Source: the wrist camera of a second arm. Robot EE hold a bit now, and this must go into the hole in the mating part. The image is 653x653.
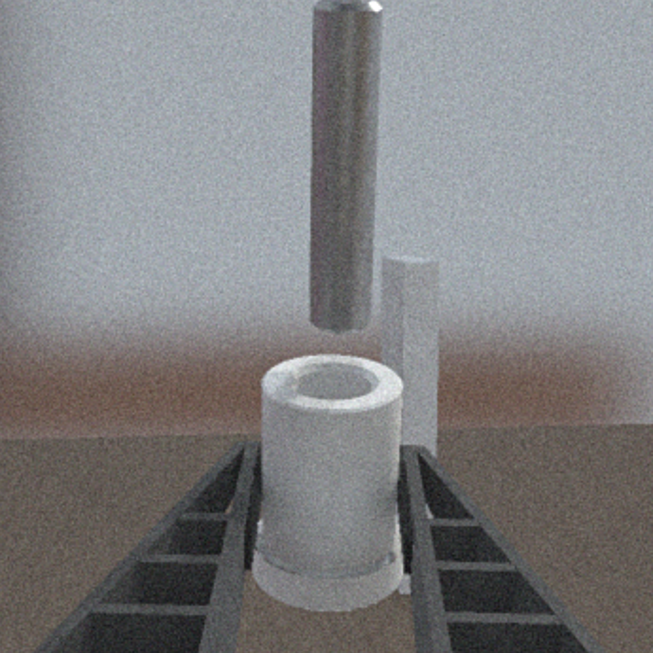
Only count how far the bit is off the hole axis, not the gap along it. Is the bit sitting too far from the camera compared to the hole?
Yes

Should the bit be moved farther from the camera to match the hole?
No

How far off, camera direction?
7 mm too far from the camera.

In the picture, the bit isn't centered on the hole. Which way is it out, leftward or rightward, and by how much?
Rightward, 1 mm

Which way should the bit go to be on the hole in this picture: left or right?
left

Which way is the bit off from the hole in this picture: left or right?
right
